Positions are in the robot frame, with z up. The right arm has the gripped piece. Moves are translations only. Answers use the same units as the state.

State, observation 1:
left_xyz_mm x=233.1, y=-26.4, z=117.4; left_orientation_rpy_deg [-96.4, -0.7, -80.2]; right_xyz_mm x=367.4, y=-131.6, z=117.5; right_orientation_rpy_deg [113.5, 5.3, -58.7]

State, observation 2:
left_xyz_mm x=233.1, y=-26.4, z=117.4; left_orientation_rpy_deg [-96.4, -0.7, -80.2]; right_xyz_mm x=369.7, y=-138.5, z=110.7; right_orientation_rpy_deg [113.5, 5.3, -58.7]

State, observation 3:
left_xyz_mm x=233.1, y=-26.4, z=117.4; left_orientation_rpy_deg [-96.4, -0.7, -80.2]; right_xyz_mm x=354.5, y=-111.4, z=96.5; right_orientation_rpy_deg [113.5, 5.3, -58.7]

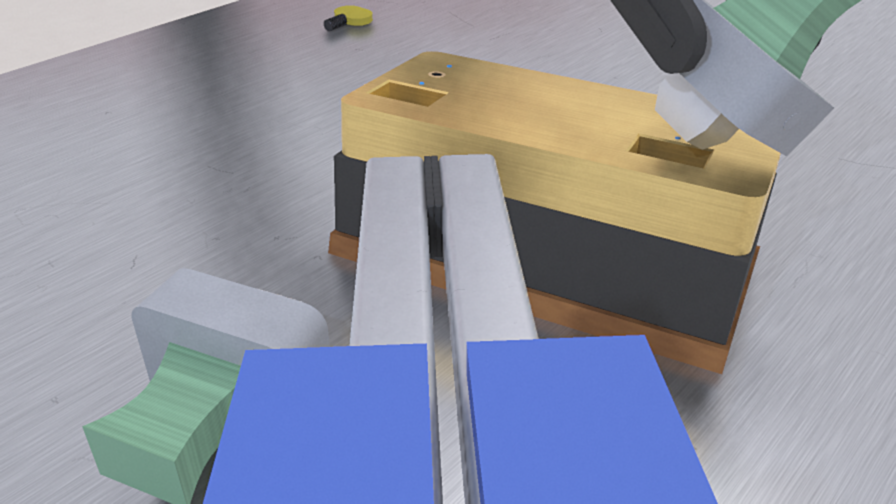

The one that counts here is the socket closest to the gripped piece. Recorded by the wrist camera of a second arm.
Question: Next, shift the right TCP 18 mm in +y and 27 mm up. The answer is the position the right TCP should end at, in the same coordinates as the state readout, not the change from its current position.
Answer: x=354.5, y=-93.4, z=123.5
